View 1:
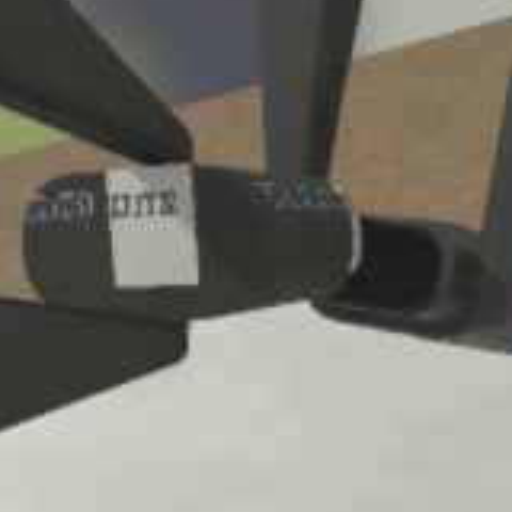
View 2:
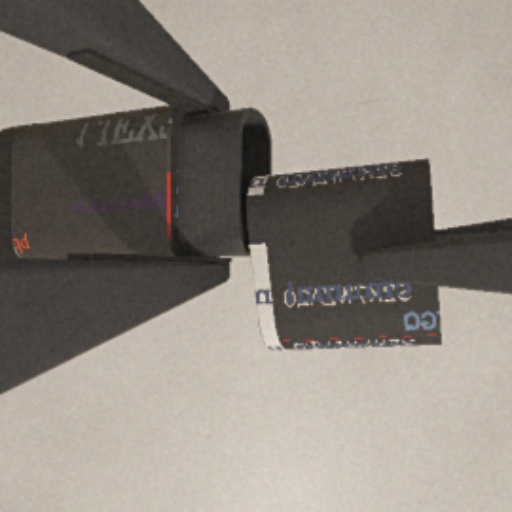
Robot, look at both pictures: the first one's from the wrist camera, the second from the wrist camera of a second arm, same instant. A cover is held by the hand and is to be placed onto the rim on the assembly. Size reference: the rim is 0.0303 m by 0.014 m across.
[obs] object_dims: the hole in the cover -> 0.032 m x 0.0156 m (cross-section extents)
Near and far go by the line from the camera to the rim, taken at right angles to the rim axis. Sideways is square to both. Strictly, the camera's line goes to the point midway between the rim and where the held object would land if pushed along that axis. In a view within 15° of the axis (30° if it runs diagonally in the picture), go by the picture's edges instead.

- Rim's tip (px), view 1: (359, 261)
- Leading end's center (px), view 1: (258, 241)
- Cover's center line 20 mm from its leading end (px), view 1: (191, 243)
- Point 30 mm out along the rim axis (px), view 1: (262, 225)
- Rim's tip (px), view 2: (256, 183)
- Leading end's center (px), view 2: (266, 264)
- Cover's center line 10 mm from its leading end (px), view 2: (314, 260)
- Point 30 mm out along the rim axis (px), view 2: (401, 173)
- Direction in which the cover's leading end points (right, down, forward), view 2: [-0.98, 0.07, 0.21]
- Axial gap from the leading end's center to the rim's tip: 0.0026 m
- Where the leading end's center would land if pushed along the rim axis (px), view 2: (255, 264)
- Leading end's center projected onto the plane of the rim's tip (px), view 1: (266, 243)

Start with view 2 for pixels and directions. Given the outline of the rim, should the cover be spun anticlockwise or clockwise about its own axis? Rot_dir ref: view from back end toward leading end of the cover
Clockwise

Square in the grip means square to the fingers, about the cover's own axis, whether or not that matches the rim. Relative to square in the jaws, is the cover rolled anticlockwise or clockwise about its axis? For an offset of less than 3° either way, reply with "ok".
ok

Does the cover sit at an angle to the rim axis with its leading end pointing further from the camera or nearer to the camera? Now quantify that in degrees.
10° nearer

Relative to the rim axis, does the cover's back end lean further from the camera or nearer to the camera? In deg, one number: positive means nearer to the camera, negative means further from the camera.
-10

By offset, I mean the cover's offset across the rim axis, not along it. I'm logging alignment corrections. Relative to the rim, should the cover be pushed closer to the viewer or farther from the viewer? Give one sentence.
It should be pushed farther from the viewer.

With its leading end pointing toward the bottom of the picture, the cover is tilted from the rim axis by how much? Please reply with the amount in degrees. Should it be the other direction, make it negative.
3

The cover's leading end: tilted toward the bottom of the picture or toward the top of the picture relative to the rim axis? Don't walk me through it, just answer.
Down

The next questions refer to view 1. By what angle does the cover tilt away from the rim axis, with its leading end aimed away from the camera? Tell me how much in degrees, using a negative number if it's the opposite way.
6

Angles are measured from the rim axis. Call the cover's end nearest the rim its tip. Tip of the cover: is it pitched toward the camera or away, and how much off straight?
Away, 6°
